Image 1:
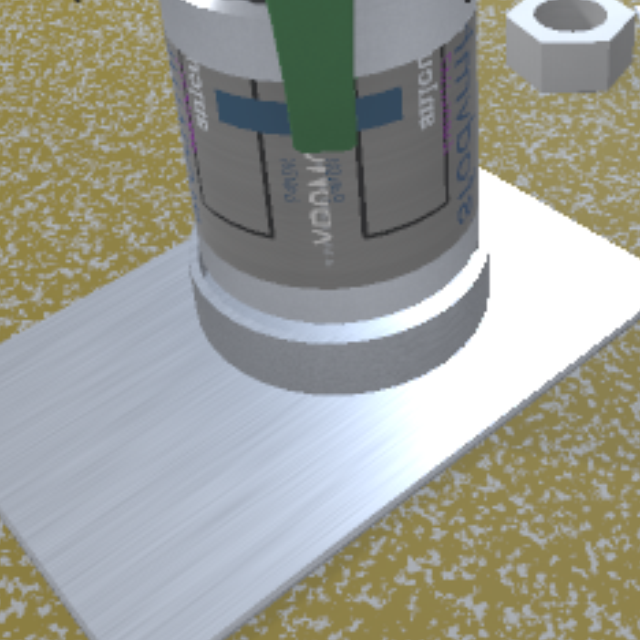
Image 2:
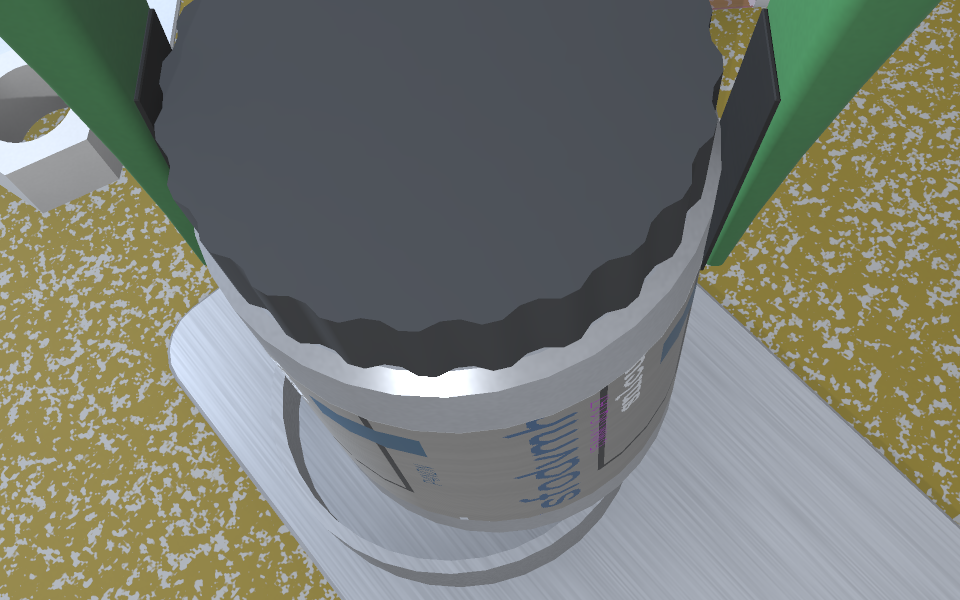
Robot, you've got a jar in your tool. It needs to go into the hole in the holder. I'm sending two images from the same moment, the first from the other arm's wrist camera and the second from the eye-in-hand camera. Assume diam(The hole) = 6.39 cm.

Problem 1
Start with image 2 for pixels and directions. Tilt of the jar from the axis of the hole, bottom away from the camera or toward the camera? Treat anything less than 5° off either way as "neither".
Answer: neither
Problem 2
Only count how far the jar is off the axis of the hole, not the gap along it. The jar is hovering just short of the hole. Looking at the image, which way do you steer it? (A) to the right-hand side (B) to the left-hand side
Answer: B
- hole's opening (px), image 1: [337, 235]
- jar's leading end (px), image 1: [339, 231]
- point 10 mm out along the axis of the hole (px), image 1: [334, 200]
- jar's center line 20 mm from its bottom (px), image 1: [332, 156]
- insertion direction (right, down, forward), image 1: [0.09, 0.86, 0.50]
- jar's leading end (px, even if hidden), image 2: [498, 361]
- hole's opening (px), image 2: [453, 383]
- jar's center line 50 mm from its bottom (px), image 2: [468, 226]
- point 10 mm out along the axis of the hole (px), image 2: [446, 364]
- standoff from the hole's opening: 8 mm
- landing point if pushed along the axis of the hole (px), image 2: [502, 377]
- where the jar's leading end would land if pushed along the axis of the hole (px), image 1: [341, 261]
